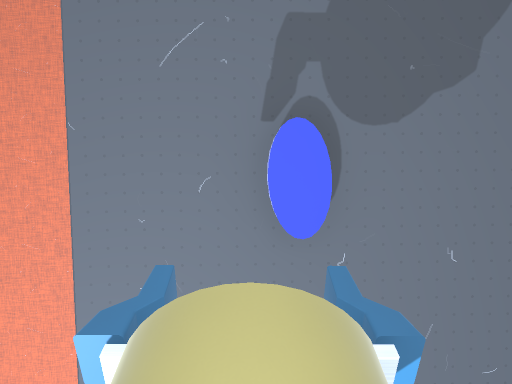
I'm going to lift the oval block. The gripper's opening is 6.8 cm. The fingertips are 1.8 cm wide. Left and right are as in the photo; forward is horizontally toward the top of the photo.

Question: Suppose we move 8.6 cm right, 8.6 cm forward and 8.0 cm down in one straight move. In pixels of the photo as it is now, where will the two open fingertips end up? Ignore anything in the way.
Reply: (329, 116) and (431, 117)

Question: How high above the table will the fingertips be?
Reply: 0.0 cm

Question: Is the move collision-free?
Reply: No

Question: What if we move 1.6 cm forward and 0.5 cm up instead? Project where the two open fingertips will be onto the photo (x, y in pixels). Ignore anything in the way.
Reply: (172, 248) and (328, 249)

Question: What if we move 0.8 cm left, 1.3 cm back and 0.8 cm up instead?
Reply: (155, 316) and (311, 316)
